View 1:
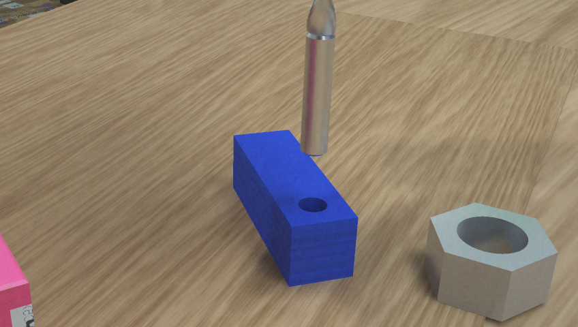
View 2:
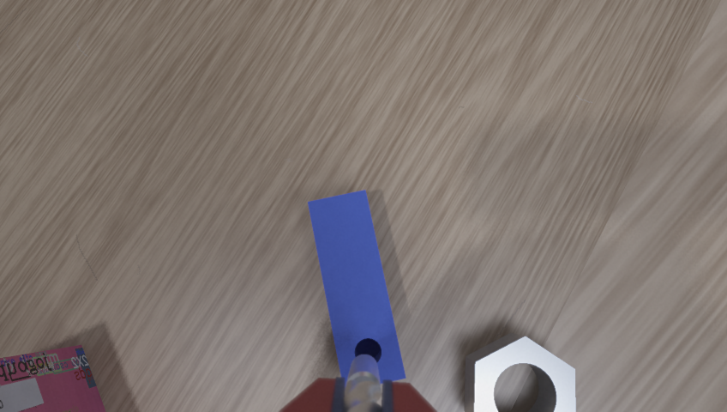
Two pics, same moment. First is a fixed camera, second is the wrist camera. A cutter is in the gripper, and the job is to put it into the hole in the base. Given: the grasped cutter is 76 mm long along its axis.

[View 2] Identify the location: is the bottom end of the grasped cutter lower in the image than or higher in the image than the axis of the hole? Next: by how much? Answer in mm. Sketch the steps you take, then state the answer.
Leading end at [364, 368], hole at [368, 352]
Gap along the axis ≈ 18.5 mm
Pushed straight in, it lands at [364, 360]
Its miss has a component of 7.8 px down in the image
Scale that way ≈ 3.26 px/mm
Offset = 7.8 / 3.26 = 2.4 mm
So: Lower, 2.4 mm
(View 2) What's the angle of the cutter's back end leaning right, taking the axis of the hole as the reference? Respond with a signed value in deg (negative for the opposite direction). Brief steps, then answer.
Leading end at [364, 368]
50 mm back along its center line: [362, 406]
If it were straight, that would be at [362, 406]
The difference has a component of 0.0 px right
At about 5.49 px/mm, that's 0.0 / 5.49 = 0.0 mm
Its back end leans asin(0.0 / 50) = 0° that way
So: 0
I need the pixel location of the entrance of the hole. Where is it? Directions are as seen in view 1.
[312, 204]
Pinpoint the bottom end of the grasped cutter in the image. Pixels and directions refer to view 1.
[313, 151]
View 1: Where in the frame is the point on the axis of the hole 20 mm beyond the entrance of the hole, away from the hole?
[316, 142]
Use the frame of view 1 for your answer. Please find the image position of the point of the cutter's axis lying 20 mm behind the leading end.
[317, 84]
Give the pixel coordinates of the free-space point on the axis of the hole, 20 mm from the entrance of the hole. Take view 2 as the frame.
[368, 360]
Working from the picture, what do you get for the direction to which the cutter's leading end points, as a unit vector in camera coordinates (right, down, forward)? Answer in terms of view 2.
[0.01, 0.18, 0.98]
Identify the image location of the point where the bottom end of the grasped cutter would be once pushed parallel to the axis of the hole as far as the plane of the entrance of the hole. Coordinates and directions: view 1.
[310, 208]
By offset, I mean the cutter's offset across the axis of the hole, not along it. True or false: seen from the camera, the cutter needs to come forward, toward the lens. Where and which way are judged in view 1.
False
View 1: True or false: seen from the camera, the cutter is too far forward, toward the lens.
True
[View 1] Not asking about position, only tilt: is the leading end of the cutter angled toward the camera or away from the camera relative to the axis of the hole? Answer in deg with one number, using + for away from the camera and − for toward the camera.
0
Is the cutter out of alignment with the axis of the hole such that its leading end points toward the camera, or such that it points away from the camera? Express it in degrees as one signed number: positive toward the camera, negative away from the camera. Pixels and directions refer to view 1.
0
